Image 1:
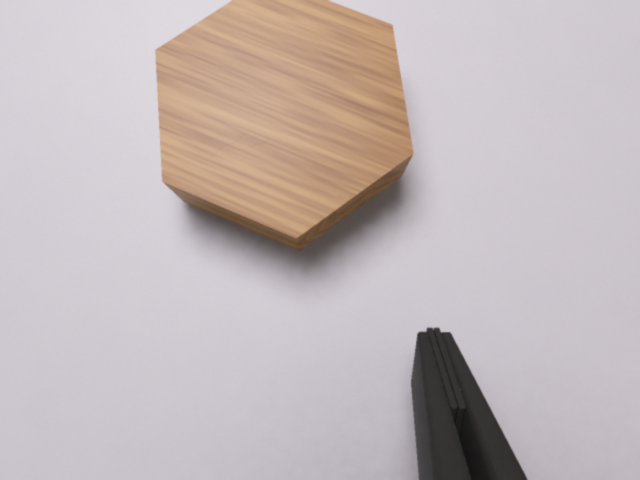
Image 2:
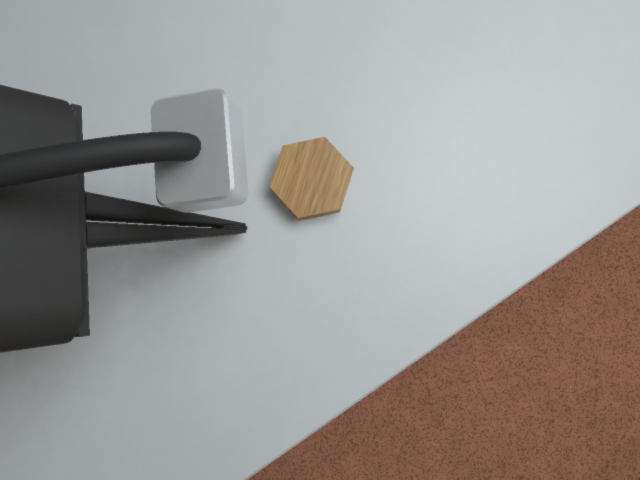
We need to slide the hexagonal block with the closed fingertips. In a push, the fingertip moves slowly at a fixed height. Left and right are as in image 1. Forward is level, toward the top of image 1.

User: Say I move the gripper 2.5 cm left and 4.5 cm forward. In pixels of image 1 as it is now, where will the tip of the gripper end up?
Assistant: [318, 165]

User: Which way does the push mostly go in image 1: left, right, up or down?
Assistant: up

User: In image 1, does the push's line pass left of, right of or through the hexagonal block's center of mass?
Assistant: Through it

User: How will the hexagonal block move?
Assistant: It slides along with almost no turn.
